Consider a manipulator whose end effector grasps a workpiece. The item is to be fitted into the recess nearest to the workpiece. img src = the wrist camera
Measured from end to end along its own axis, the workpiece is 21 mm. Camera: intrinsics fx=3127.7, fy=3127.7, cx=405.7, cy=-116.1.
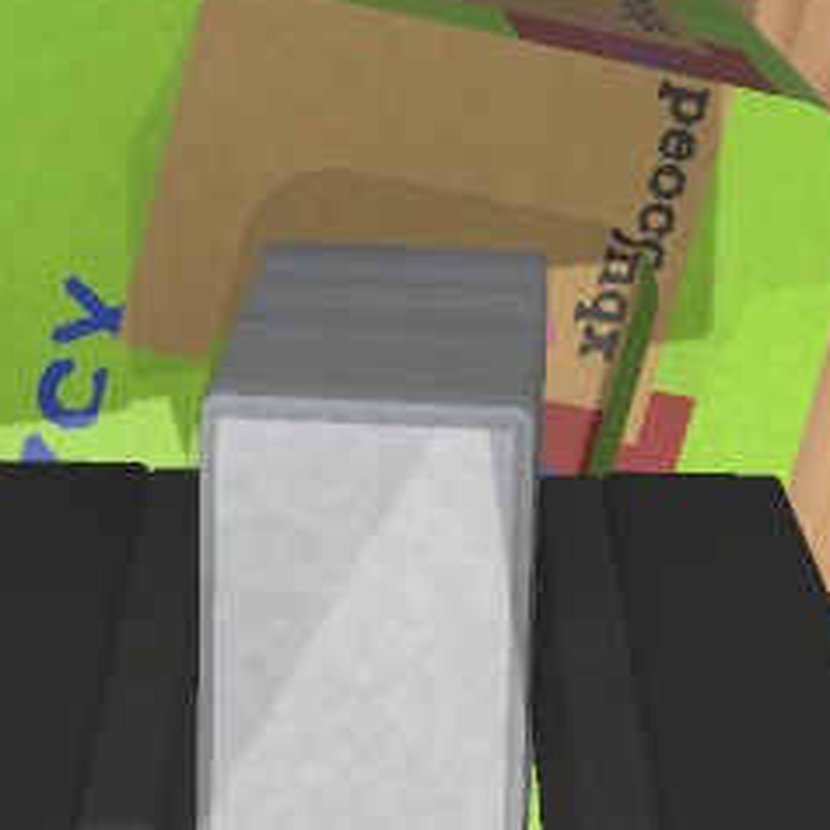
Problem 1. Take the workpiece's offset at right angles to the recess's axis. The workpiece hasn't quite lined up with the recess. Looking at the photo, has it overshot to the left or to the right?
It has overshot to the right.
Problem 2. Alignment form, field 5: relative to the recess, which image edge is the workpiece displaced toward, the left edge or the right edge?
Right edge
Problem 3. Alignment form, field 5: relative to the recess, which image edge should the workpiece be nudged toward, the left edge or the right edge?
Left edge
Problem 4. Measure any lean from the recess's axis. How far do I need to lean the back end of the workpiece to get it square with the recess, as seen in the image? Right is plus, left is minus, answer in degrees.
10.4°
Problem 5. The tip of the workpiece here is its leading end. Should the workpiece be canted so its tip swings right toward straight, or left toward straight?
Left
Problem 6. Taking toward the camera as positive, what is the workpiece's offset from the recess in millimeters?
1 mm
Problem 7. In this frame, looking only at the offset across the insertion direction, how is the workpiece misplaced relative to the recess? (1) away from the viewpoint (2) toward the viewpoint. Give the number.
2
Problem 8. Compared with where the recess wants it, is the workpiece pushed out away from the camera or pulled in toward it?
Pulled in
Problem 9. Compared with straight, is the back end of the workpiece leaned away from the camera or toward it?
Toward the camera
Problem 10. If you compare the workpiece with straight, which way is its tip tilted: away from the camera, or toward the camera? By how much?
Away from the camera, 5.9 degrees
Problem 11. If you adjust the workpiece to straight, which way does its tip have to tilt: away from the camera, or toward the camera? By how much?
Toward the camera, 5.9 degrees
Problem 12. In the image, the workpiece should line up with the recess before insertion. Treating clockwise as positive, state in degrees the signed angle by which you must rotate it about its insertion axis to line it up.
+13.2°
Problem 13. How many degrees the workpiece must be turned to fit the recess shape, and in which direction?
13.2° clockwise
